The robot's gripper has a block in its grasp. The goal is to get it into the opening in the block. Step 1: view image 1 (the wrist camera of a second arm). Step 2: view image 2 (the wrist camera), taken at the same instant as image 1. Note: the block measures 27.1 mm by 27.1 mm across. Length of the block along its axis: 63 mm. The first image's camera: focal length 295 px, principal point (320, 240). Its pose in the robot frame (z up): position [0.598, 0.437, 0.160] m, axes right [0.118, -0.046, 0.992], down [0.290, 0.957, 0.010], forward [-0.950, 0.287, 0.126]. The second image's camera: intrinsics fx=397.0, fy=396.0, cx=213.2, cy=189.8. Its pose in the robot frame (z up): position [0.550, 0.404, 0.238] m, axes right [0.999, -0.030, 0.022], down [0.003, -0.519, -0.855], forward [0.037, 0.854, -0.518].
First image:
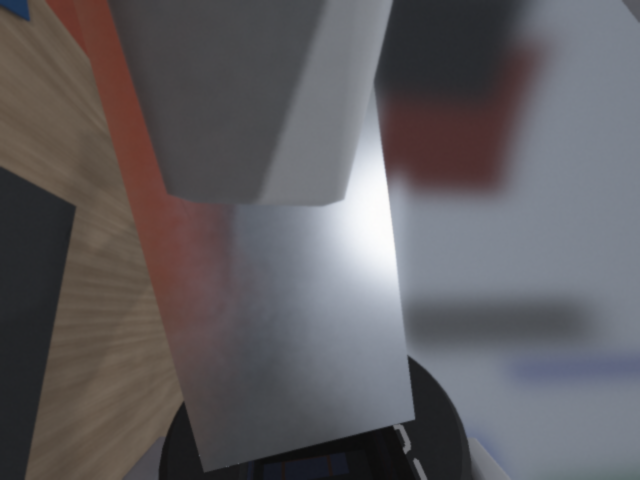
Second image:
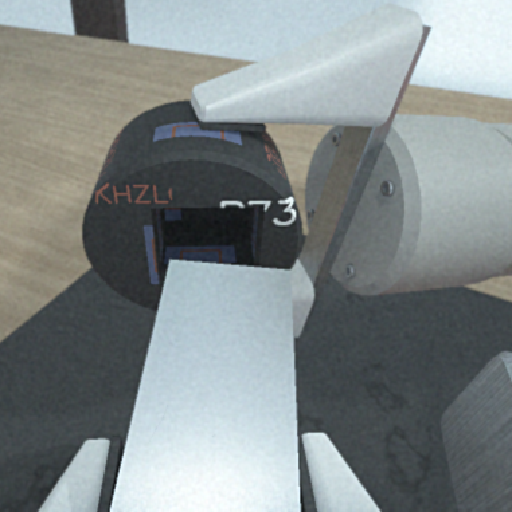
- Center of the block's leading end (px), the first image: (305, 380)
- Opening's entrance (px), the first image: (317, 420)
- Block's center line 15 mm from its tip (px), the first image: (289, 298)
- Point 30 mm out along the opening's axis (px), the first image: (313, 285)
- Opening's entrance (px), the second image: (208, 249)
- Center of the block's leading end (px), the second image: (228, 297)
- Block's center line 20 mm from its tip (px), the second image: (220, 379)
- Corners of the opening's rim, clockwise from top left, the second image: (150, 208), (265, 206), (257, 284), (158, 286)
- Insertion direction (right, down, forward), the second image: [-0.03, -0.58, 0.82]
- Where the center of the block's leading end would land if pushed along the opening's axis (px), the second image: (225, 255)
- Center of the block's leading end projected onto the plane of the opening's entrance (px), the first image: (308, 444)

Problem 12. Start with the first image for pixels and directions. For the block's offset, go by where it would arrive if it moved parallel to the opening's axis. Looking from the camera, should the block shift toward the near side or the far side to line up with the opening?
Far side

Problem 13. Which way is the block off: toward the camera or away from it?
Toward the camera, 5 mm.

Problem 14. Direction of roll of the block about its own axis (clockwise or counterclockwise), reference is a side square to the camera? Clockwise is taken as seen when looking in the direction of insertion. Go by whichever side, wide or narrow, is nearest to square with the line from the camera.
Clockwise

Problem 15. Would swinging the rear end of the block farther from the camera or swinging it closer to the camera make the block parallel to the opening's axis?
Closer

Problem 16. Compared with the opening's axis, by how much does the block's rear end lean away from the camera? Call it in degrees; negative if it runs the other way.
+7

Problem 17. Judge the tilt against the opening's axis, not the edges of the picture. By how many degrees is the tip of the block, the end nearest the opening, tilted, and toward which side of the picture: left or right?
8° to the right

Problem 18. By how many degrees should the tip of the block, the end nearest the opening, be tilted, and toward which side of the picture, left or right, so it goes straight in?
8° to the left

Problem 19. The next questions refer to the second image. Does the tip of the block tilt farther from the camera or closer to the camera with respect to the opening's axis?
Closer

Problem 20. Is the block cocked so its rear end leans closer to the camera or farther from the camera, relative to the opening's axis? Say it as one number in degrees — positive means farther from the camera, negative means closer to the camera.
+7
